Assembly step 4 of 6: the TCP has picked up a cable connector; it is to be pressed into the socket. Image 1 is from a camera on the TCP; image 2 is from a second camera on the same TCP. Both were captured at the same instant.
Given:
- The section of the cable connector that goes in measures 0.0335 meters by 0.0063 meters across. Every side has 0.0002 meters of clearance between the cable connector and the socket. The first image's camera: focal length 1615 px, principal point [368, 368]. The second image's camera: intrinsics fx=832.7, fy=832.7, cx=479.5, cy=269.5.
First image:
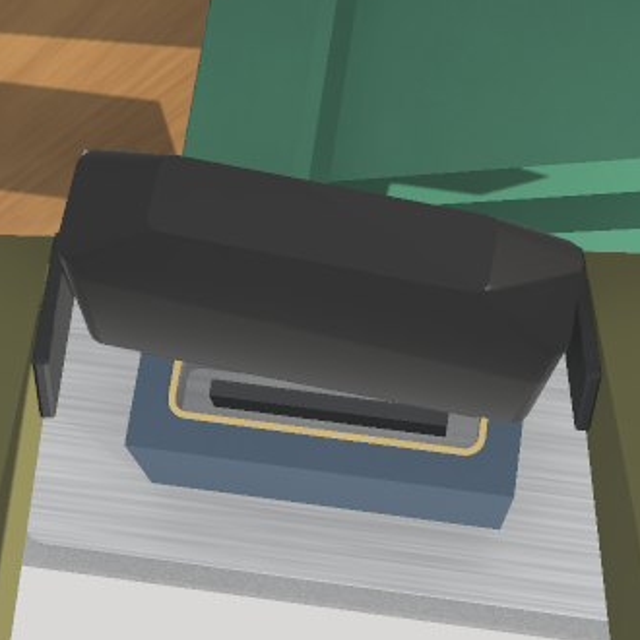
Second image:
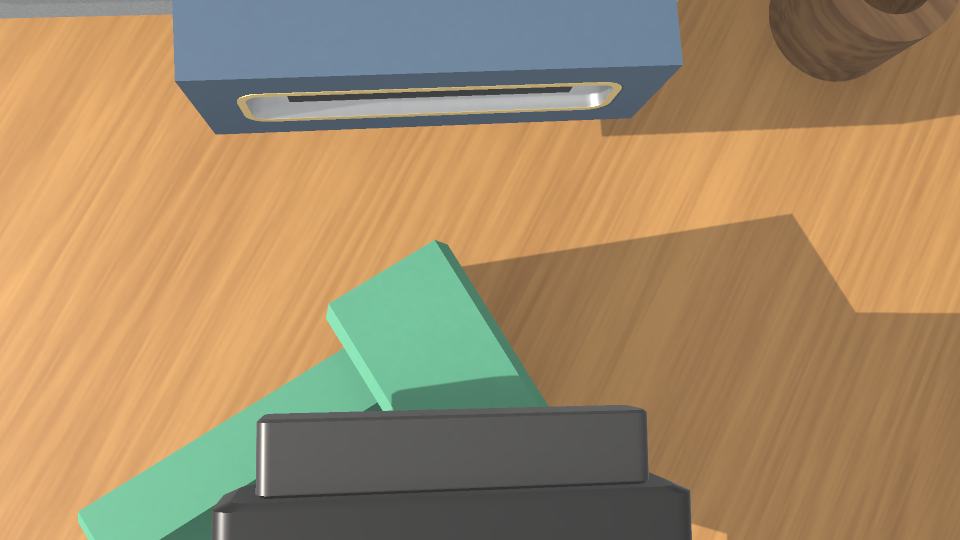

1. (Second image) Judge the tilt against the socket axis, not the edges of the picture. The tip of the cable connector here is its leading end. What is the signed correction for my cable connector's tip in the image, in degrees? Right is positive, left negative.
-3°
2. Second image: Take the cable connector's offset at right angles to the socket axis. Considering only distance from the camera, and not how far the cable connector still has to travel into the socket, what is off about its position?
It is too close to the camera
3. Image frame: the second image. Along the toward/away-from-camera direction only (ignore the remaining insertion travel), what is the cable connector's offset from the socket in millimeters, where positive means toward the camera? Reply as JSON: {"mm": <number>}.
{"mm": 2.7}
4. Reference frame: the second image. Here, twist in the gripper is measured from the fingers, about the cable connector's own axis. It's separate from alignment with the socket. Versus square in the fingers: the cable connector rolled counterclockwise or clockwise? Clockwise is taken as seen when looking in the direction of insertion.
Clockwise
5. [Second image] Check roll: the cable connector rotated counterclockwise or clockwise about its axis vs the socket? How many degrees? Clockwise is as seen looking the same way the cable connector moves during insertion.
3° clockwise
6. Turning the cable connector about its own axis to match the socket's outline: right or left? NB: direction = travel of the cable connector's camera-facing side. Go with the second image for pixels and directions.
Left
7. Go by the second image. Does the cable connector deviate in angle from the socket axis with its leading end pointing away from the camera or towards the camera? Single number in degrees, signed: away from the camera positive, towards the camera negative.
-1
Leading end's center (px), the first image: [314, 354]
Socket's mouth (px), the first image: [328, 400]
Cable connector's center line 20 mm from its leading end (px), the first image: [319, 284]
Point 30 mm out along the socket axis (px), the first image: [318, 323]
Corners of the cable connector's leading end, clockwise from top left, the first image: [146, 289], [496, 356], [485, 420], [131, 352]
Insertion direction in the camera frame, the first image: [0.01, 0.26, 0.97]
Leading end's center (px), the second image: [455, 411]
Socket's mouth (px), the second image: [433, 102]
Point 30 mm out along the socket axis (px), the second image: [454, 423]
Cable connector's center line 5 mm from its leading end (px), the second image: [456, 469]
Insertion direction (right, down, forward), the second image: [-0.07, -0.99, 0.11]
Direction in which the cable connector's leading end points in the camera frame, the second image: [-0.01, -1.00, 0.08]
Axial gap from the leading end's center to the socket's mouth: 28.8 mm
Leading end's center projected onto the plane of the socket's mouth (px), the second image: [434, 93]
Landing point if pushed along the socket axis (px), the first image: [325, 424]
